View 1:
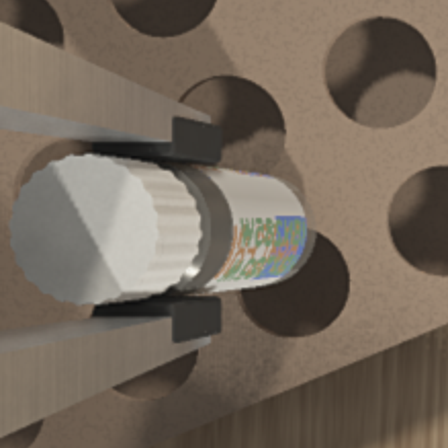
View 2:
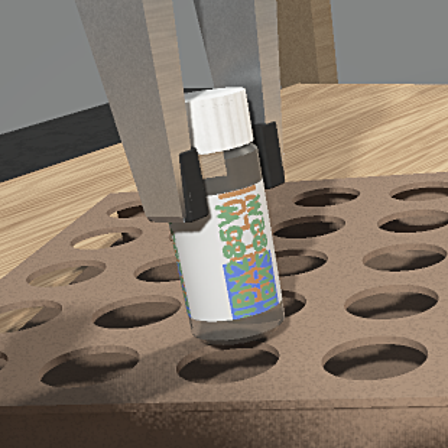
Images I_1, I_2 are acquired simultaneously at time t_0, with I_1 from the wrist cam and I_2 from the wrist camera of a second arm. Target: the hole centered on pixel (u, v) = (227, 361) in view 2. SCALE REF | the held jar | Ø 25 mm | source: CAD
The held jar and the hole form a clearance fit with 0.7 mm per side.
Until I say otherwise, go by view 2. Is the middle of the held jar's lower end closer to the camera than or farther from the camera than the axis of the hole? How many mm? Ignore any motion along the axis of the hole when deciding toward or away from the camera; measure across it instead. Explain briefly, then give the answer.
View 2: leading end at (239, 330), hole at (227, 361)
View 1: leading end at (265, 229), hole at (292, 282)
Let g be the gap along the axis, d the offset away from view 2's camera, and s the offset to the right in view 2
s ≈ 4.2 mm
In view 2 it looks 7.5 mm out along the axis: 0.92 g + 0.39 d = 7.5
In view 1 it looks -13.3 mm across the axis (down is positive): -0.9 d - 0.44 s = -13.3
Solving: g = 2.8 mm, d = 12.7 mm
Answer: Farther, 12.7 mm
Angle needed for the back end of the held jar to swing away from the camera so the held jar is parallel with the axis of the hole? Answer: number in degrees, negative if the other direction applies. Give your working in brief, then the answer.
If it were straight, the held jar would be seen about 68° from end-on
It's seen about 72° from end-on
Its back end leans 72 - 68 = 4° farther from the camera, so its leading end points closer to the camera
Answer: -4
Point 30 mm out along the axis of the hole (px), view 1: (234, 296)
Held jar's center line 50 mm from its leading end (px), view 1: (124, 229)
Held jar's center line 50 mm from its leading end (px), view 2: (203, 137)
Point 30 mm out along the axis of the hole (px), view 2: (208, 247)
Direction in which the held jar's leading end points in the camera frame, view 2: [0.14, 0.90, 0.41]
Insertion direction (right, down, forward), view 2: [0.10, 0.88, 0.47]
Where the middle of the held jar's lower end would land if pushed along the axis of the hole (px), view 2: (241, 340)
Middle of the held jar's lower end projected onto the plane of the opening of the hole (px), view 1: (270, 229)
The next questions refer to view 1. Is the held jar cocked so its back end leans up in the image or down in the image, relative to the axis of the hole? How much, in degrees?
Up, 2°
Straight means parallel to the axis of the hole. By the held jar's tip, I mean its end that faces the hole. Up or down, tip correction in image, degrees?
Up 2°
